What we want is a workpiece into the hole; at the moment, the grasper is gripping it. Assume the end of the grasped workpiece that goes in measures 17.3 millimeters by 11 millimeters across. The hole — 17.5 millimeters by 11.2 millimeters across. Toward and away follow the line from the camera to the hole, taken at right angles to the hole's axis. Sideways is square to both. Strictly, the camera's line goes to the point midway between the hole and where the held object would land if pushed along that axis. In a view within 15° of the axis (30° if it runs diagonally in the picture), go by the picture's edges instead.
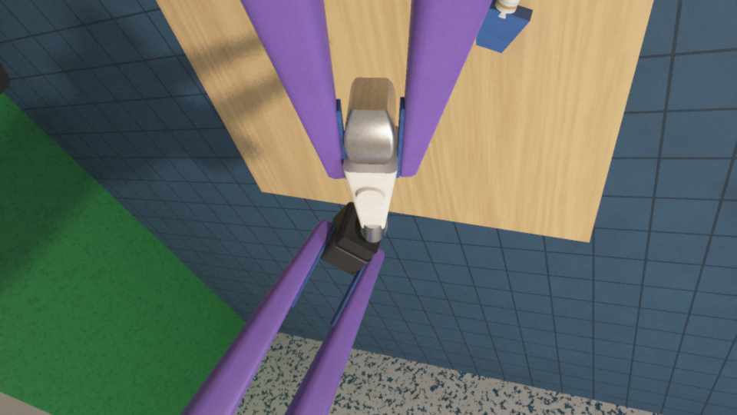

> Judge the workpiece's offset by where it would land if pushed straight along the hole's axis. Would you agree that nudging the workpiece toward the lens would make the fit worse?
Yes
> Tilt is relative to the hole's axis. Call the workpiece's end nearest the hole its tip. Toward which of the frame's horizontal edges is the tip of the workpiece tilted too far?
Toward the bottom edge
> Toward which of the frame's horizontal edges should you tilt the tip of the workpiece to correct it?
Toward the top edge
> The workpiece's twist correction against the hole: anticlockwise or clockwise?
The twist correction is clockwise.
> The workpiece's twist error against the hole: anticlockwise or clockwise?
The twist error is anticlockwise.
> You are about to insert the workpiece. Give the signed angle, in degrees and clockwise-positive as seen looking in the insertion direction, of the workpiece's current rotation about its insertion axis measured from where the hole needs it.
-11°
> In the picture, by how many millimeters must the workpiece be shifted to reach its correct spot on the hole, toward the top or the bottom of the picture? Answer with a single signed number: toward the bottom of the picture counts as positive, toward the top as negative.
-2.6 mm
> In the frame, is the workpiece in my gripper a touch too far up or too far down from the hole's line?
down
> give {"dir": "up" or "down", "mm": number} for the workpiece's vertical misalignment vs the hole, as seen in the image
{"dir": "down", "mm": 2.6}
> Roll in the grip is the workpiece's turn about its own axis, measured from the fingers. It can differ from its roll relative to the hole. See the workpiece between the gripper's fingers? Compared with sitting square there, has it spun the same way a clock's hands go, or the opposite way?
It has spun the same way as a clock's hands, by 4°.
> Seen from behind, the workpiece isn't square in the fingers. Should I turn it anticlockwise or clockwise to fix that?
anticlockwise
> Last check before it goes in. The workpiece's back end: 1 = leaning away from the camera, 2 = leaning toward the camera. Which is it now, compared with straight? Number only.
2
